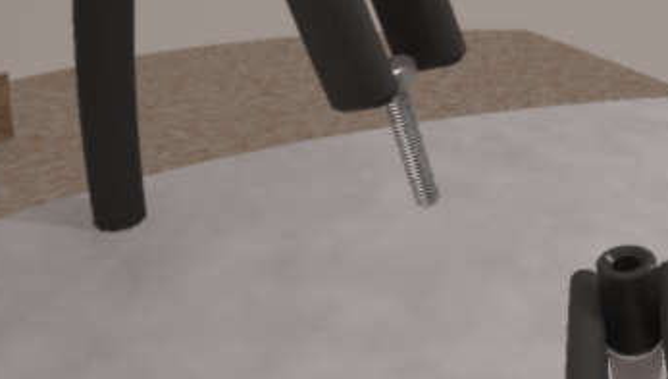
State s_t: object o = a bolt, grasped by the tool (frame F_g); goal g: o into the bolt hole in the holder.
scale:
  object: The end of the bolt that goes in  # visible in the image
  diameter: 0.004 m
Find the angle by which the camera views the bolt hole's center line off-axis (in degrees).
56°
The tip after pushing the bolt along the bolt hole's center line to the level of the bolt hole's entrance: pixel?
(441, 245)
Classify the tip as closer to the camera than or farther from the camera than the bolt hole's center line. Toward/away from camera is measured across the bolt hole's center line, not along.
farther
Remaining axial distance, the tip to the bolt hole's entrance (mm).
8.3 mm
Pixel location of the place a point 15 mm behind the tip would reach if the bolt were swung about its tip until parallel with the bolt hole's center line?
(406, 110)
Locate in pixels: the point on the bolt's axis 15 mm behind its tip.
(401, 115)
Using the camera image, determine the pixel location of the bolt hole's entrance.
(625, 259)
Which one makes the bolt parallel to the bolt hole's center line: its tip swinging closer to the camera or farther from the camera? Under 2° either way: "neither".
closer
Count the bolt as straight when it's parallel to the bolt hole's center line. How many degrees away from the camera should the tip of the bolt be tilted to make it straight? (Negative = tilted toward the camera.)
-6°
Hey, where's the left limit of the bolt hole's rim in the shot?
(610, 262)
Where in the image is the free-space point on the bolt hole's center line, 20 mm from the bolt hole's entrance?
(613, 130)
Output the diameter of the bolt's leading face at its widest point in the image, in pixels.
25 px
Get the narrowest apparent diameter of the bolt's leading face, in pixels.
13 px
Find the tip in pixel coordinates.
(428, 200)
